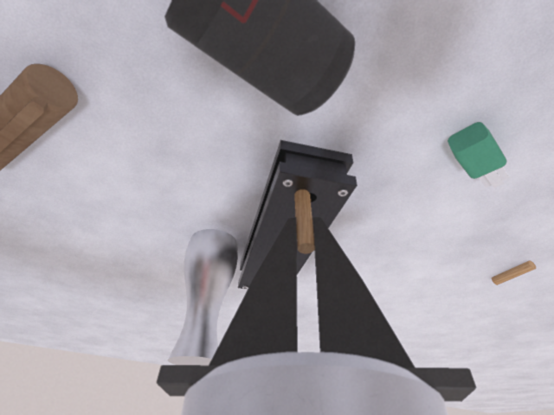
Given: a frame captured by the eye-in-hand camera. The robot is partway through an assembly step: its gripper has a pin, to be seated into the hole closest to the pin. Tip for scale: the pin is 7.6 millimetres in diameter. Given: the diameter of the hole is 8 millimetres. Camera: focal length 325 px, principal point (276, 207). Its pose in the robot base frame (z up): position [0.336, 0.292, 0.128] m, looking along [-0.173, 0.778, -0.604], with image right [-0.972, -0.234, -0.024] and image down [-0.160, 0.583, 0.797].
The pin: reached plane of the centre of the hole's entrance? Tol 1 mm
Yes

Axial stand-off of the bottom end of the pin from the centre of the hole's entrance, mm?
0.6 mm

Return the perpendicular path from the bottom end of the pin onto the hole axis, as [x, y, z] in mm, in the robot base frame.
[-4.3, 1.8, 0.0]

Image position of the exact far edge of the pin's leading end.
(302, 200)

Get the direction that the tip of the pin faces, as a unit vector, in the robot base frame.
[-0.01, 0.13, -0.99]

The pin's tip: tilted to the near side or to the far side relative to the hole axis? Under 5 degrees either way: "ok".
Far side

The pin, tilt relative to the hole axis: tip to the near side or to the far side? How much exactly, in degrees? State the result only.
7 degrees to the far side

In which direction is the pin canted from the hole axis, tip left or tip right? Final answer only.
Left

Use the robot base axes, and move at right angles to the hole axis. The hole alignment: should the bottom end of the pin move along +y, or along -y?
+y

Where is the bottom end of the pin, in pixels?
(302, 195)

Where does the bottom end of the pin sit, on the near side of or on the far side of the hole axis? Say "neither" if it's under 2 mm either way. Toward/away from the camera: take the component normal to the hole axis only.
Near side

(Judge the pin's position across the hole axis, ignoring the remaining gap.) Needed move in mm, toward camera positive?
-3.1 mm

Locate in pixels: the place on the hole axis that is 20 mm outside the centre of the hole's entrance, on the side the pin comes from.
(310, 230)

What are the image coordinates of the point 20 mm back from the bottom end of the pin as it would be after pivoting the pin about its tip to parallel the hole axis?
(303, 228)

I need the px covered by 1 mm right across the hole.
2.0

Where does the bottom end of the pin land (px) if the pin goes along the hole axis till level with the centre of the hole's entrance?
(302, 194)

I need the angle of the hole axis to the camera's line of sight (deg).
51

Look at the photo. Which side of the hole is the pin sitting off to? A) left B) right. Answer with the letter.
A
